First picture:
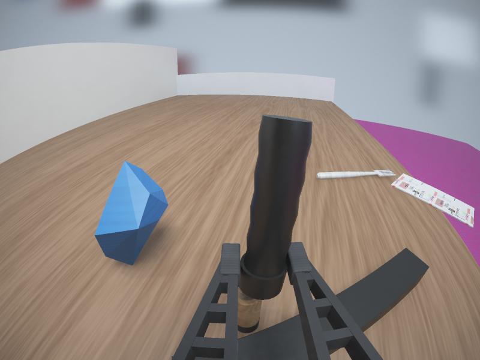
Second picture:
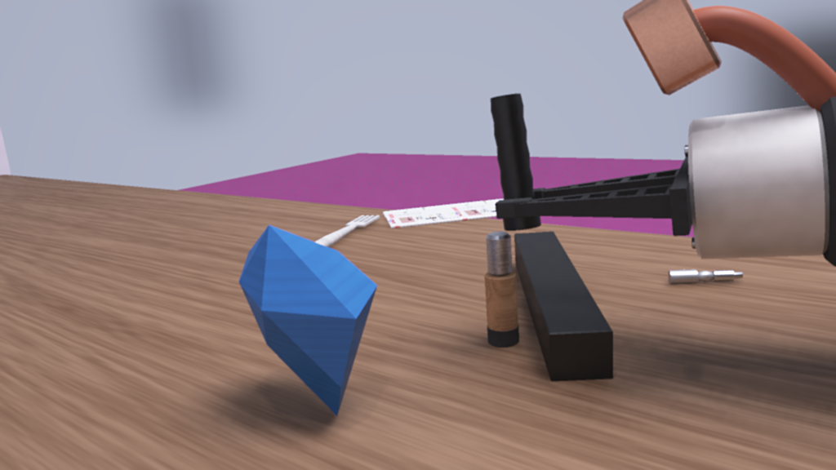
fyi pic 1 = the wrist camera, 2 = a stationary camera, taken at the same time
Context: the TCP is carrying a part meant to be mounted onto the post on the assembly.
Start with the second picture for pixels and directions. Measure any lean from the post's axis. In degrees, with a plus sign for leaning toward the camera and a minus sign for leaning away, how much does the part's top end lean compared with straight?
-7°
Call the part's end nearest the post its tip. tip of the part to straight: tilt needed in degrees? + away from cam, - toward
+7°
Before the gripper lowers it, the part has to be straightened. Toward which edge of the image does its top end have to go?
Right
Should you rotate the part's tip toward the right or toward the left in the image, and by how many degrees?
Toward the left, 5°
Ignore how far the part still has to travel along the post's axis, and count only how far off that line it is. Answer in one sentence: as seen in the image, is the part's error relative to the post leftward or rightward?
Its error is rightward.
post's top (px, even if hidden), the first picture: [248, 267]
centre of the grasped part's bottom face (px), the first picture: [260, 283]
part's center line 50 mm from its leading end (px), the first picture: [281, 164]
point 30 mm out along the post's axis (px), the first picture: [250, 213]
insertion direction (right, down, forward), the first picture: [0.00, 0.89, 0.46]
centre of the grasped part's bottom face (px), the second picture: [522, 227]
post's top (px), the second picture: [498, 233]
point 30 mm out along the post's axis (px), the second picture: [495, 173]
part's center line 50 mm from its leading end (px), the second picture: [509, 125]
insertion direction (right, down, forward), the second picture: [0.08, 0.97, 0.24]
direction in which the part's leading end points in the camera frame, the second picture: [0.15, 0.98, 0.11]
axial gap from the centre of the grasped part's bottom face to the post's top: 2 mm
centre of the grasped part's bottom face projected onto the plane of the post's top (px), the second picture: [522, 232]
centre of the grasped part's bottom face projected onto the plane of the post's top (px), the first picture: [259, 286]
